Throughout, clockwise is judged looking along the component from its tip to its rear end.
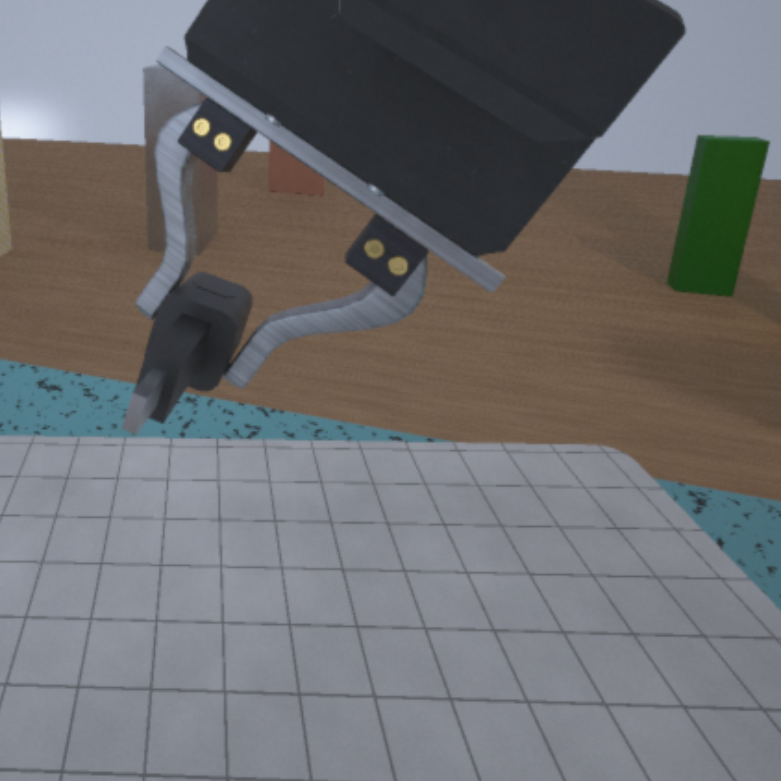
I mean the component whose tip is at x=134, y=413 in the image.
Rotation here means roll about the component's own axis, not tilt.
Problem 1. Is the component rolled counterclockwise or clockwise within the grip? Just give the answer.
counterclockwise
